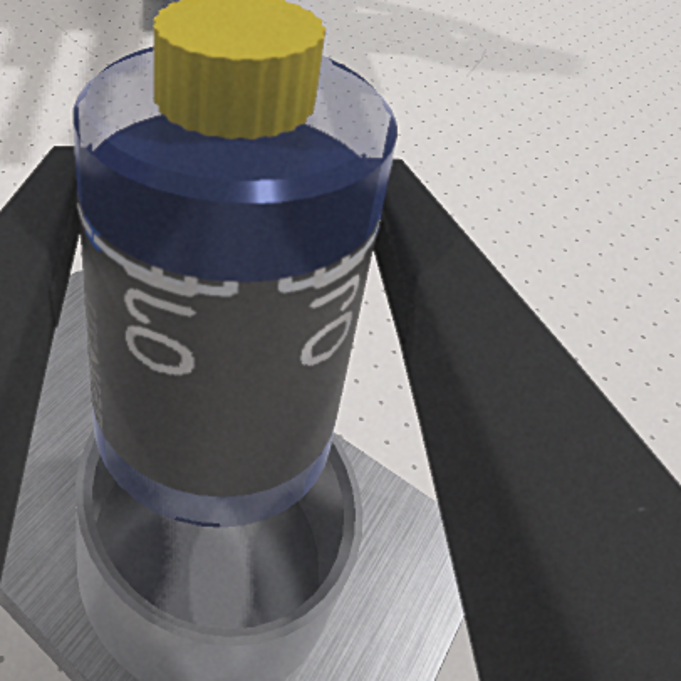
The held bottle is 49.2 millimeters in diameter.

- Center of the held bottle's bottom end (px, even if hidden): (211, 421)
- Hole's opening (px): (219, 485)
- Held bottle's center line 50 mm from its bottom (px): (224, 234)
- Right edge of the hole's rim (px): (345, 518)
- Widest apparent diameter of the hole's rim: 261 px
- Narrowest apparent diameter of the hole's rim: 236 px
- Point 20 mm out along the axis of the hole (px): (230, 433)
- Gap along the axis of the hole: 14.0 mm
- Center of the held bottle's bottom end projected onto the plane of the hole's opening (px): (204, 457)
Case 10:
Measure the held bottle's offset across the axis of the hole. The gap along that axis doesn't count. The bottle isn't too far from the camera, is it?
Yes, it is.
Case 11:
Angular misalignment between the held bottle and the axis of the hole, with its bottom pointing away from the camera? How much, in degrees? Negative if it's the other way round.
-4
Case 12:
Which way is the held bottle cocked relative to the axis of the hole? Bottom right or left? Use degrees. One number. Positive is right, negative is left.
4
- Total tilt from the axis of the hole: 6 deg
